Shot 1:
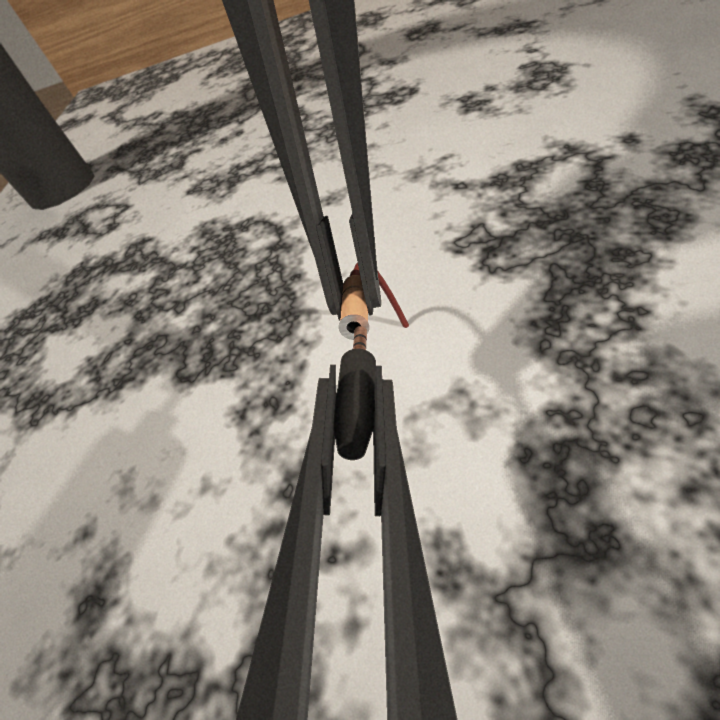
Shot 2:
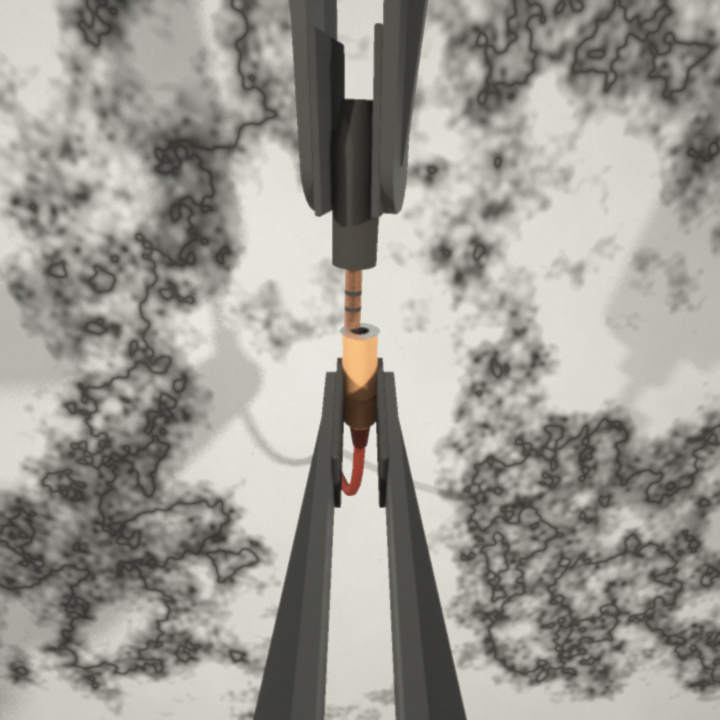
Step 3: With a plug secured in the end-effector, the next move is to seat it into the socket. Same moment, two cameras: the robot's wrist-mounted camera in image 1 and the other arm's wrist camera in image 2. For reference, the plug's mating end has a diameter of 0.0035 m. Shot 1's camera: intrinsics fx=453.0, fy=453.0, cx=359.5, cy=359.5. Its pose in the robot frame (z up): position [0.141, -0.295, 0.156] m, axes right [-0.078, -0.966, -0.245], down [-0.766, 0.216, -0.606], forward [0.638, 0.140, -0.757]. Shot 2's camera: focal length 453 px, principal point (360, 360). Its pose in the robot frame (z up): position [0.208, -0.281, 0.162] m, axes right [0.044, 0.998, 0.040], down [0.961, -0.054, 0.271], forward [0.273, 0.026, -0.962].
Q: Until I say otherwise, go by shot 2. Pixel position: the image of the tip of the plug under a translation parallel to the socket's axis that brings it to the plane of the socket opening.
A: (352, 328)
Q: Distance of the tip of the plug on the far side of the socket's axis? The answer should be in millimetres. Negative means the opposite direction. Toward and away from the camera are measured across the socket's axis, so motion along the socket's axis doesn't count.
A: 1
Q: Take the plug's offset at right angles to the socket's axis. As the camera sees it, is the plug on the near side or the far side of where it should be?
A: the far side
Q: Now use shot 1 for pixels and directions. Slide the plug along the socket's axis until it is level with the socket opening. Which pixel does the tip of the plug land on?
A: (360, 330)
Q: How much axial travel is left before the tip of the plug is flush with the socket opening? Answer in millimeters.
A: 0 mm
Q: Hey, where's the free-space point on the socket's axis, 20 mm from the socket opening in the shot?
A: (352, 375)
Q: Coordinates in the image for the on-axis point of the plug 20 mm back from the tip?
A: (357, 378)
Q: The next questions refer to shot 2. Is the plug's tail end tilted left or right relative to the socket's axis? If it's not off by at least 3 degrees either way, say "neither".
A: neither
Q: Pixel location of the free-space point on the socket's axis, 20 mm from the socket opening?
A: (360, 235)
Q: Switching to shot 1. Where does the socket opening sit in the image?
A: (354, 327)
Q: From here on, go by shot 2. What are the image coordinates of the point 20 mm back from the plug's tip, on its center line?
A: (355, 233)
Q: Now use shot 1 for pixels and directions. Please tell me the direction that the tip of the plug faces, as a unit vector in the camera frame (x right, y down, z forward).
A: [0.05, -0.63, 0.78]
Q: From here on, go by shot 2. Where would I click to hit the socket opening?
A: (360, 330)
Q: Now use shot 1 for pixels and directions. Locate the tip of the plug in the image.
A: (360, 330)
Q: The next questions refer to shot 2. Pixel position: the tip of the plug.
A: (352, 327)
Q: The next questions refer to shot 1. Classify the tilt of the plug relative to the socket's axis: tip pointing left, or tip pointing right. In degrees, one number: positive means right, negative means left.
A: 2
